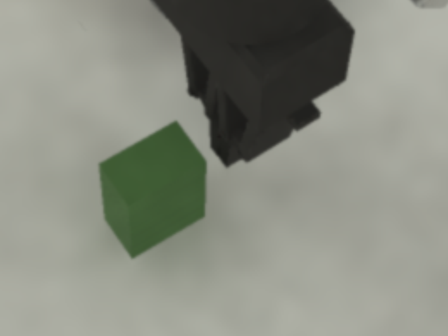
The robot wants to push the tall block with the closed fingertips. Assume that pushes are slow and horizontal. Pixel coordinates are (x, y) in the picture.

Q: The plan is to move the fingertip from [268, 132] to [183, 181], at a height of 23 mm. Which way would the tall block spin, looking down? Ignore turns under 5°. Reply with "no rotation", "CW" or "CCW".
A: no rotation

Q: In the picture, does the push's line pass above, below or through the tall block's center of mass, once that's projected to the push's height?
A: Through it

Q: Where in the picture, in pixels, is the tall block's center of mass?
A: [153, 191]

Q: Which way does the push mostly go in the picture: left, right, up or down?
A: left
